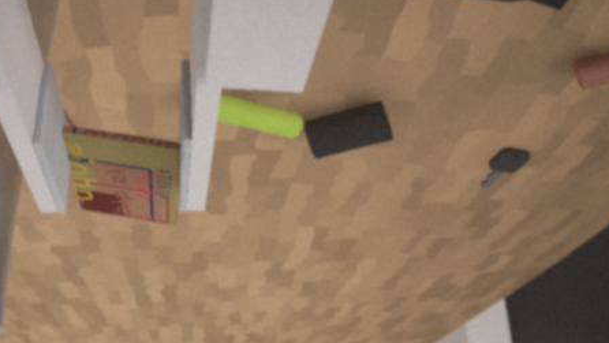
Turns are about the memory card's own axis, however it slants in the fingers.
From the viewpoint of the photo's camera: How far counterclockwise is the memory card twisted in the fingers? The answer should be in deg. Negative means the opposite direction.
-12
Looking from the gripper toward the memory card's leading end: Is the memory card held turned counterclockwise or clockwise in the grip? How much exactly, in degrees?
12 deg clockwise
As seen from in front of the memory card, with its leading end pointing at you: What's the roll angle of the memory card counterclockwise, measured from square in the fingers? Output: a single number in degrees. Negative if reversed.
12
